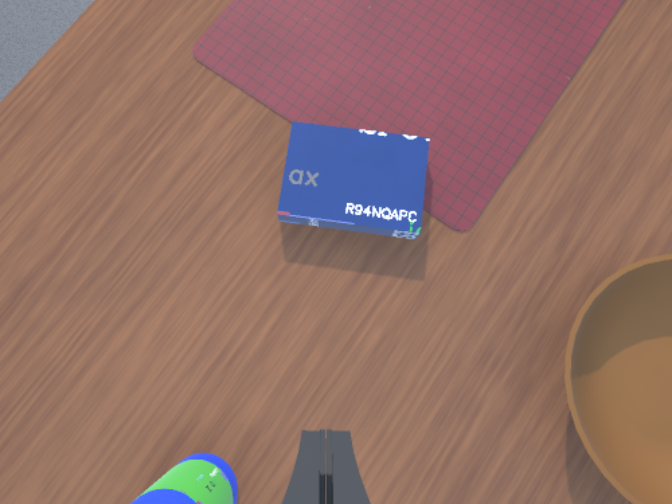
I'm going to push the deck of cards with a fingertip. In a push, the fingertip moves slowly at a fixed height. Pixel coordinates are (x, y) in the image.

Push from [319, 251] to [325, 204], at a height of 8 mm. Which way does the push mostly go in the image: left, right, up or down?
up

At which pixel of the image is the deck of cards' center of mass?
[353, 180]

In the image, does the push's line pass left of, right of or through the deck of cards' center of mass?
Left of it

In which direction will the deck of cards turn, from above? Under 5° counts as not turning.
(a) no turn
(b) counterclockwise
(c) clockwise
c
